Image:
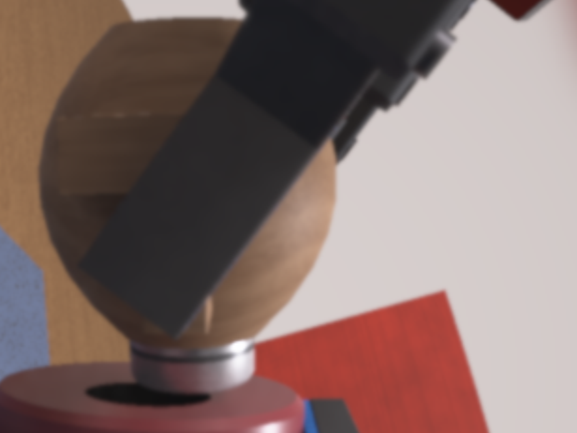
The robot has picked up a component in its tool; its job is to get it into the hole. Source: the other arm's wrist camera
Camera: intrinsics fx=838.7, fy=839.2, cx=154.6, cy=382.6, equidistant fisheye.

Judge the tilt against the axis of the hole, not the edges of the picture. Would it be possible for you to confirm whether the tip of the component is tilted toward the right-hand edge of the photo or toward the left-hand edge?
It is tilted toward the right-hand edge.

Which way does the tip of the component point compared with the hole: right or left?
Right

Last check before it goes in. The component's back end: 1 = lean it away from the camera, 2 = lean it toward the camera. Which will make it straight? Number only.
1

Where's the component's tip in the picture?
x=192, y=373

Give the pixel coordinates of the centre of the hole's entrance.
x=148, y=393

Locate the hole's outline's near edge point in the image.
x=145, y=406

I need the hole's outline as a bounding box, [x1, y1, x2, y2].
[84, 382, 211, 407]

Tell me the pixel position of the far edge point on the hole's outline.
x=150, y=382

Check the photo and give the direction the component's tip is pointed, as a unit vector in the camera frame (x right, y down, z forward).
[0.03, 0.95, 0.32]

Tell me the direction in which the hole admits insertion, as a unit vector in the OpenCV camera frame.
[-0.04, 0.98, 0.18]

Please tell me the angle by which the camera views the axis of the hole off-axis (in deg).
79°

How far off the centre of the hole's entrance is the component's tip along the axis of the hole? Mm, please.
3.0 mm

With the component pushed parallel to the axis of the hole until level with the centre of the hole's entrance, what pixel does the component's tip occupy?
x=191, y=393

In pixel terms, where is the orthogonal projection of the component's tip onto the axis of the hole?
x=148, y=373
